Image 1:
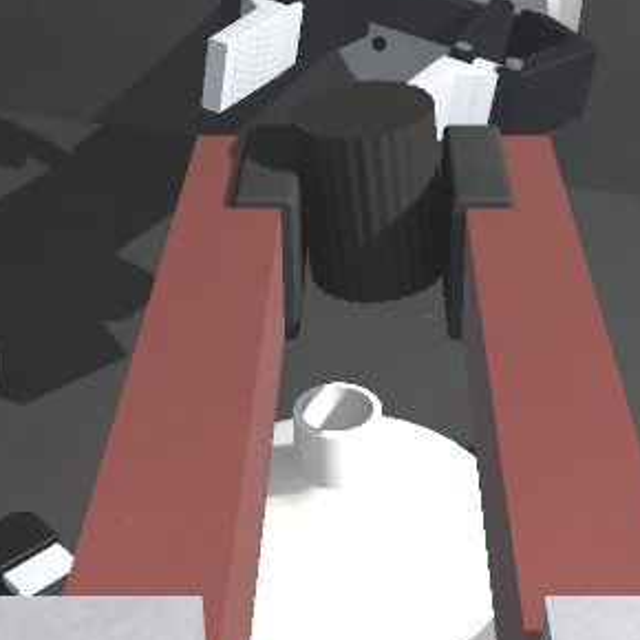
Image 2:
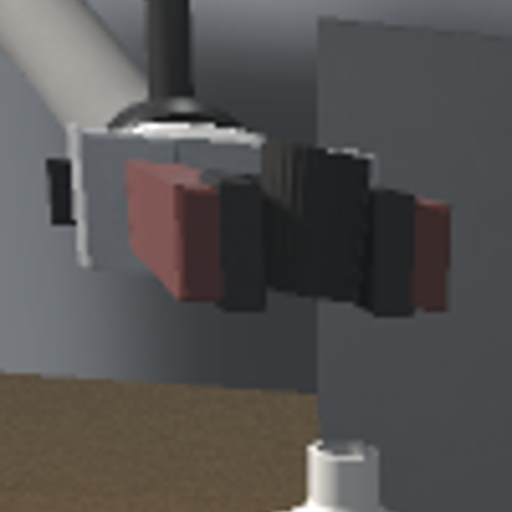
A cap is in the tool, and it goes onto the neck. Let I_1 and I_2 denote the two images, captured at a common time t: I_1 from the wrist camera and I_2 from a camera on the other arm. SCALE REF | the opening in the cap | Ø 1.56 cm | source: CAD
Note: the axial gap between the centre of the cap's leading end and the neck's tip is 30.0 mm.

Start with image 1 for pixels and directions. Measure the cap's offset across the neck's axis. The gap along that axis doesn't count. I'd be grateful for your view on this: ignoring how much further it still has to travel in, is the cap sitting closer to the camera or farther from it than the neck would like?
closer
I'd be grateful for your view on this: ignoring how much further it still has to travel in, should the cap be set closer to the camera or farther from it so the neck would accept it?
farther
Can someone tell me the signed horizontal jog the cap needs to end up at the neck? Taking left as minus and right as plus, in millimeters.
-6.7 mm
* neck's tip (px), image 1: [337, 408]
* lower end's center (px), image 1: [379, 266]
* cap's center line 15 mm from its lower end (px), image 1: [369, 176]
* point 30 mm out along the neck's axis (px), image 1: [334, 248]
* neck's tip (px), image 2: [344, 449]
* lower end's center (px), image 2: [305, 291]
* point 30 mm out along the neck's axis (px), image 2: [345, 296]
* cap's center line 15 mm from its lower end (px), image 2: [312, 209]
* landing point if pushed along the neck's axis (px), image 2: [306, 443]
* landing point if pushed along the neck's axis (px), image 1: [378, 428]
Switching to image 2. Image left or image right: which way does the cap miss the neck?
Image left
